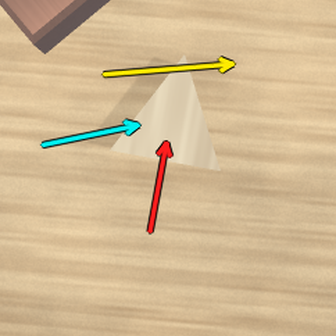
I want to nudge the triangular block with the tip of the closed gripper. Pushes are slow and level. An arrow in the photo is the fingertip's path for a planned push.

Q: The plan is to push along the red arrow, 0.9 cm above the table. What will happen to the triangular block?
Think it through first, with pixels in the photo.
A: The push goes from (150, 231) to (166, 143).
In the photo, it goes mostly up.
The center of mass is at (169, 125).
The push's line passes through the center of mass.
Pushing up, through the center of mass, slides it with almost no turn.
Answer: It slides along with almost no turn.
